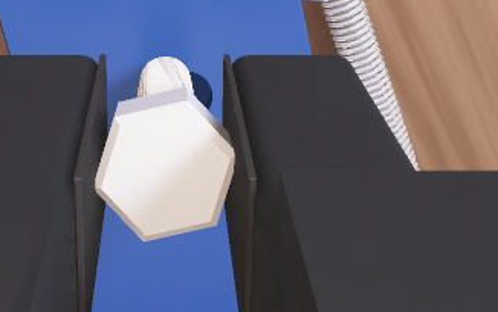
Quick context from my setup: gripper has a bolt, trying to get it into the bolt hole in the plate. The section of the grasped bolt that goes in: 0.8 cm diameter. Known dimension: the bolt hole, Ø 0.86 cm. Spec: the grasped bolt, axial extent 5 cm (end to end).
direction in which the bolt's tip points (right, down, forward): [0.00, -0.07, 1.00]
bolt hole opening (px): [185, 96]
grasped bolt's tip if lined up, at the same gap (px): [186, 102]
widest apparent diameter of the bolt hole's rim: 54 px
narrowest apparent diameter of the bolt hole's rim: 50 px
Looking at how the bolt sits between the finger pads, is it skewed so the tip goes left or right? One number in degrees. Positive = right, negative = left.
0
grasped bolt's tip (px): [165, 81]
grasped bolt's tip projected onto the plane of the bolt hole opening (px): [165, 75]
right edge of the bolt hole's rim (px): [212, 95]
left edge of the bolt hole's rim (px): [158, 98]
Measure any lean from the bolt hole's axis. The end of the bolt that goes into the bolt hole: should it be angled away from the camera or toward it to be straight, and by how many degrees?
Toward the camera, 11°
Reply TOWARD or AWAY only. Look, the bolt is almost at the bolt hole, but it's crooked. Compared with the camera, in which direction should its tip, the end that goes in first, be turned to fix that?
TOWARD
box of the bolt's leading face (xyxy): [140, 56, 189, 105]
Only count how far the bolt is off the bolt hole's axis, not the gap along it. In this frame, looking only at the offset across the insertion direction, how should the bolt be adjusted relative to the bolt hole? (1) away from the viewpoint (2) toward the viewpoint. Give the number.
1
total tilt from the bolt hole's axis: 11 degrees
